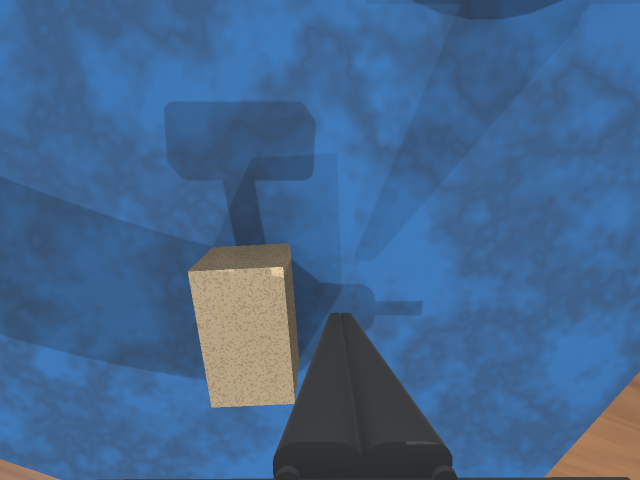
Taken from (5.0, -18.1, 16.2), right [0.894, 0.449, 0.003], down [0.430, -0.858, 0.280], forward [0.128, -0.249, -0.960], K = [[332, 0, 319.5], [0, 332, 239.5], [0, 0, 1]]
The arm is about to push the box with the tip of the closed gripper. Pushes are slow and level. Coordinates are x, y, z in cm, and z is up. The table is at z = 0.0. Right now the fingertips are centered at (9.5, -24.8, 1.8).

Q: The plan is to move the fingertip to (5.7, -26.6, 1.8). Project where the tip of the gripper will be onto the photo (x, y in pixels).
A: (253, 313)

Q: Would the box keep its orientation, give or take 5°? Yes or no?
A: No

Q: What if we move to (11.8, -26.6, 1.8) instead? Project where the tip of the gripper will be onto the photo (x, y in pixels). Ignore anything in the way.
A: (363, 362)

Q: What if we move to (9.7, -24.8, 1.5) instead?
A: (343, 314)

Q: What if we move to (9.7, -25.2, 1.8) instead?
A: (340, 323)
